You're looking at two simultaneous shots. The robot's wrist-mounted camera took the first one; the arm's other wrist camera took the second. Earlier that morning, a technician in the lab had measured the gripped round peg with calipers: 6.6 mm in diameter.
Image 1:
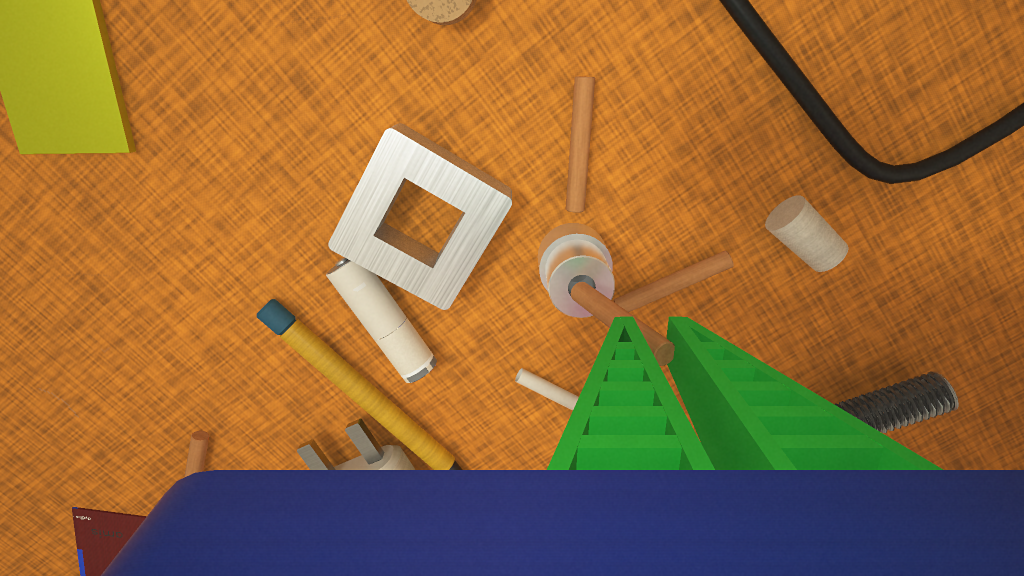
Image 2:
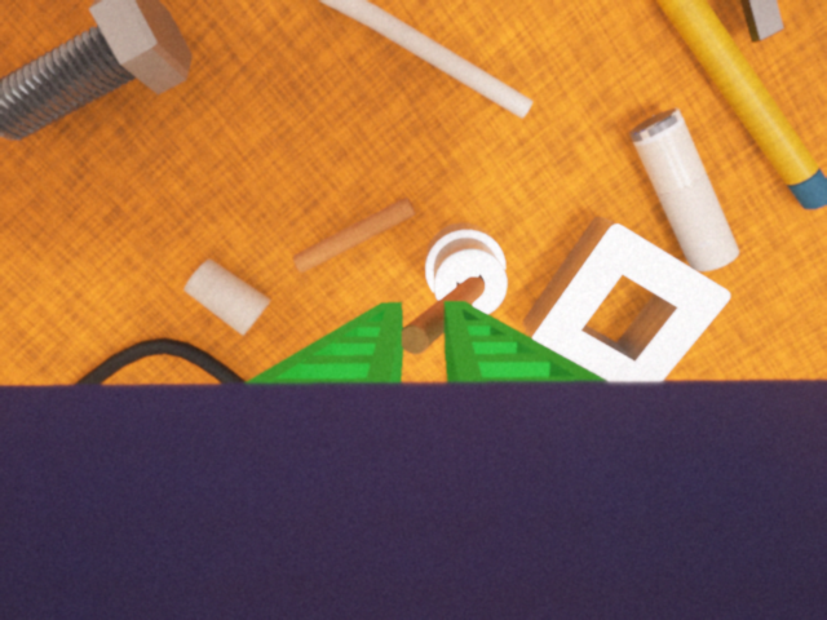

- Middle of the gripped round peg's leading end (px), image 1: (579, 291)
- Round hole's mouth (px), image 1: (581, 287)
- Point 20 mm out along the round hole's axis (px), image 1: (589, 313)
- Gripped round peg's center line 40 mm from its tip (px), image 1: (656, 348)
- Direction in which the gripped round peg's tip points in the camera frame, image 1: [-0.38, -0.35, 0.86]
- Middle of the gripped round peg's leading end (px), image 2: (474, 286)
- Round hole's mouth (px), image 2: (470, 285)
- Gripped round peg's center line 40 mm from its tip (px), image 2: (419, 334)
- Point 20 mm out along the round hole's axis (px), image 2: (477, 307)
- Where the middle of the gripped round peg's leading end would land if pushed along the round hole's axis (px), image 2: (473, 284)
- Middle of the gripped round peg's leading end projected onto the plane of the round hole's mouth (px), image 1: (578, 288)
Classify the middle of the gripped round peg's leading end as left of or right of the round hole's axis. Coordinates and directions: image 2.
Right
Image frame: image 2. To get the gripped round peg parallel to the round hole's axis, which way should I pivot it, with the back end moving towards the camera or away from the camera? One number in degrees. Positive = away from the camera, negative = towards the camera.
+8
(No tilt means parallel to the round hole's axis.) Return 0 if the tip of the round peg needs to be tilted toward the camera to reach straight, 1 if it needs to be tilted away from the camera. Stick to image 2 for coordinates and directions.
0
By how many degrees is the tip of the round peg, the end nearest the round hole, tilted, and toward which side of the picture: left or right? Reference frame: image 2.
21° to the right
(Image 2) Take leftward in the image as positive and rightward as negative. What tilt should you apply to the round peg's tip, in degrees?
21°
